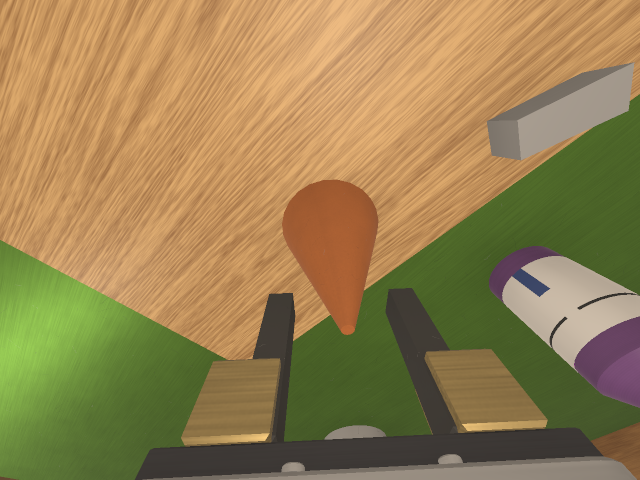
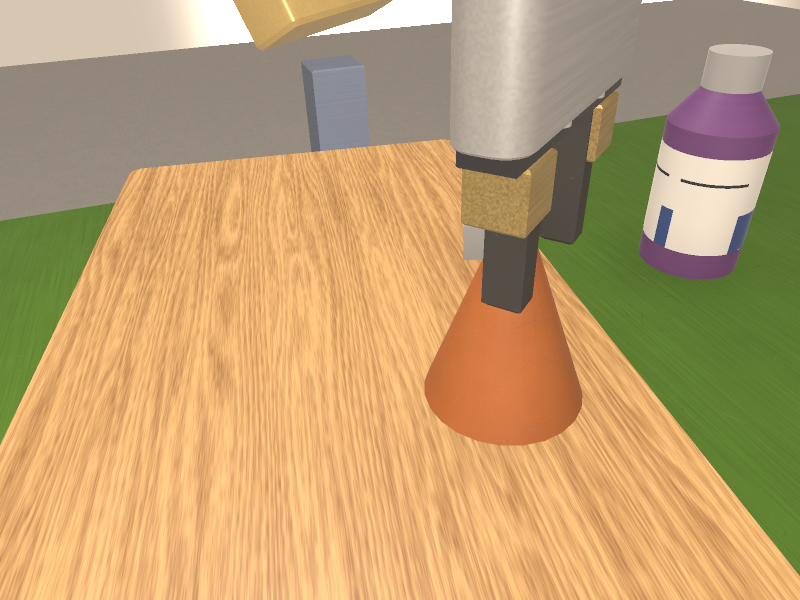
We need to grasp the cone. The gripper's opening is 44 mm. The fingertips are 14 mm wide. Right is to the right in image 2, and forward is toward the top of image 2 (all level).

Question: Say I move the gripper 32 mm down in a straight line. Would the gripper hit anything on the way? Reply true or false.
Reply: true
